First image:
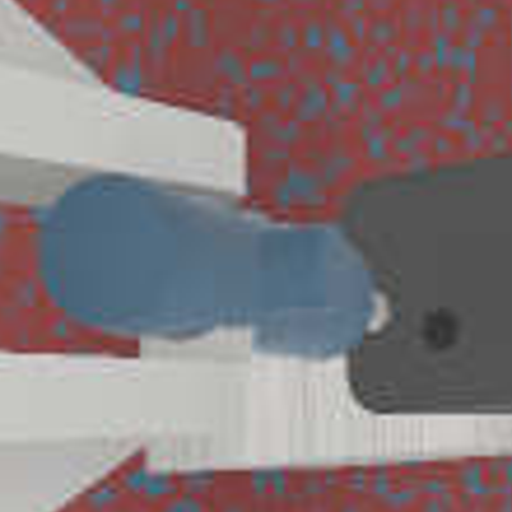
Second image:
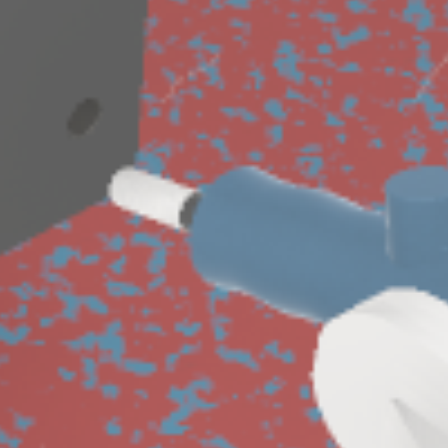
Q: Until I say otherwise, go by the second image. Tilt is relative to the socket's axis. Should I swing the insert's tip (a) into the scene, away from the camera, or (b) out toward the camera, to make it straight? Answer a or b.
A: b

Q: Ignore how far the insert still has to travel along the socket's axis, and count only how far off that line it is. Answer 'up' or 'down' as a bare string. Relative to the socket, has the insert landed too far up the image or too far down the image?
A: down

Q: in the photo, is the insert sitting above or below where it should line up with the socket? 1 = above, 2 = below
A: 2

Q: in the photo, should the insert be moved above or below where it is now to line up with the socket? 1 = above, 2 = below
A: 1

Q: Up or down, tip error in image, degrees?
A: Down 12°
